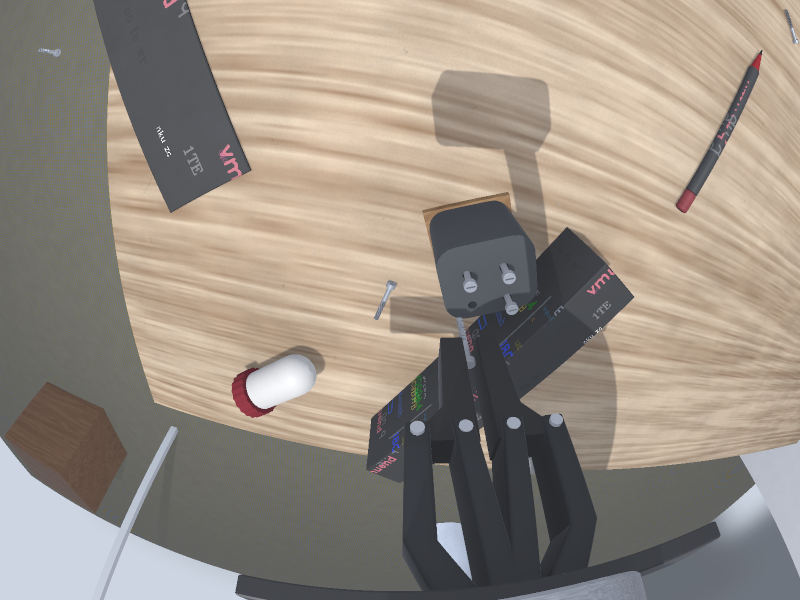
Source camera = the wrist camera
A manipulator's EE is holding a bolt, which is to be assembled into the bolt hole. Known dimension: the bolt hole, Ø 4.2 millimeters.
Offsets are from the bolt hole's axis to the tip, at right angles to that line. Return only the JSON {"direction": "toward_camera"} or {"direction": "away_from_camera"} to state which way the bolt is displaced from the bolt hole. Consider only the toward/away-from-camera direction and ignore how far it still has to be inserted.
{"direction": "away_from_camera"}

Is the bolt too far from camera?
Yes

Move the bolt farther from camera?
No

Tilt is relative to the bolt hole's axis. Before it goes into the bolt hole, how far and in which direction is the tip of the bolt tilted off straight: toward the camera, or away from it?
6° toward the camera

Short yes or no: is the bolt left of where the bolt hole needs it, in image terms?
Yes
